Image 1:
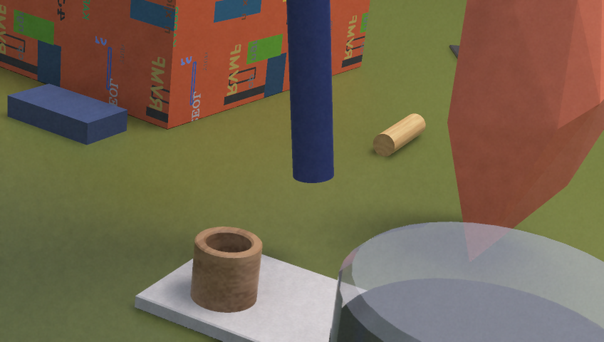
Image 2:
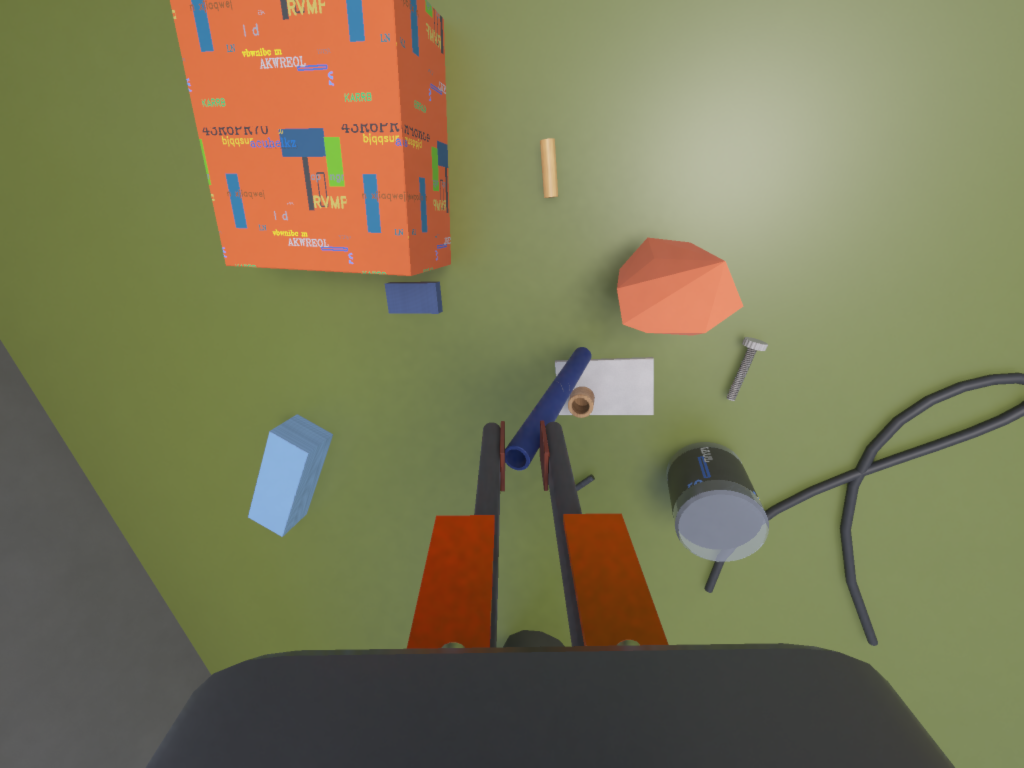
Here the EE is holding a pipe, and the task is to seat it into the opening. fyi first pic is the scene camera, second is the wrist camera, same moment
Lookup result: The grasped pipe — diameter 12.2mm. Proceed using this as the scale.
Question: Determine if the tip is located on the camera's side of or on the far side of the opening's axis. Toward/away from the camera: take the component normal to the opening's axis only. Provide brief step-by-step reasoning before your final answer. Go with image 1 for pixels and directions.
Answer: Image 1: tip at (313, 175), opening at (228, 240)
Image 2: tip at (582, 355), opening at (580, 406)
Let g be the gap along the axis, d the offset away from image 1's camera, and s the offset to the right in image 1
s ≈ 21.6 mm
In image 1 it looks 21.4 mm out along the axis: 0.9 g + 0.44 d - 0.02 s = 21.4
In image 2 it looks -33.4 mm out along the axis: 0.41 g - 0.69 d - 0.6 s = -33.4
Solving: g = 7.6 mm, d = 34.1 mm
Final answer: Far side

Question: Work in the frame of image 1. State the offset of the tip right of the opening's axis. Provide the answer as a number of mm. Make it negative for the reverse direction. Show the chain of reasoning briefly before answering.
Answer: Tip at (313, 175), opening at (228, 240)
Gap along the axis ≈ 7.5 mm
Pushed straight in, it lands at (310, 198)
Its miss has a component of 76.3 px right
Scale that way ≈ 3.53 px/mm
Offset = 76.3 / 3.53 = 21.6 mm
Final answer: 21.6

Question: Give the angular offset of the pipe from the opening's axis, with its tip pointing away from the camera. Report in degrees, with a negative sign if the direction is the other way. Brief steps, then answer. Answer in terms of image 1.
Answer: If it were straight, the pipe would be seen about 68° from end-on
It's seen about 69° from end-on
Its rear end leans 69 - 68 = 1° away from the camera, so its tip points towards the camera
Final answer: -1

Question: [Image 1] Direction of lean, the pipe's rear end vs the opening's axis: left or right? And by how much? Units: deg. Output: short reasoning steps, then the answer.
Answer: Tip at (313, 175)
30 mm back along its center line: (310, 77)
If it were straight, that would be at (325, 78)
The difference has a component of 15.0 px left
At about 3.5 px/mm, that's 15.0 / 3.5 = 4.3 mm
Its rear end leans asin(4.3 / 30) = 8° that way, so its tip points right
Final answer: 8° left
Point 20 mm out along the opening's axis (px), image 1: (235, 172)
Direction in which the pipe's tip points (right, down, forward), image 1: [0.03, 0.93, 0.36]
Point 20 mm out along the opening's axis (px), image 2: (577, 418)
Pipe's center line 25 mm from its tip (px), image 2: (573, 369)
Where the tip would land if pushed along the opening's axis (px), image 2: (583, 352)

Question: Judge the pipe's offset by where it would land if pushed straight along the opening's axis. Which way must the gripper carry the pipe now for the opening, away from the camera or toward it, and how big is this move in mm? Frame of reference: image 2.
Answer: Away from the camera, 39.8 mm.
